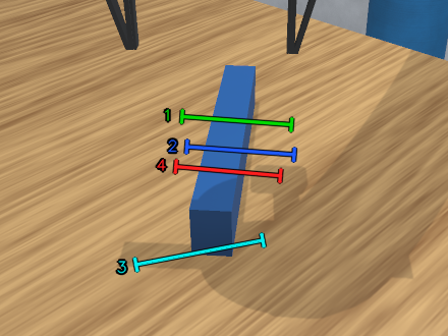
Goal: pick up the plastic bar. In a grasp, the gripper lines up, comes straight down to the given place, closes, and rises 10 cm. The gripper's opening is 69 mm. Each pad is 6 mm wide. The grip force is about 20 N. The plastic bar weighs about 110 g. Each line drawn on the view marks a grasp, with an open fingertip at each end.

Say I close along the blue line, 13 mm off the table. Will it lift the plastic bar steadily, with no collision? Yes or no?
Yes
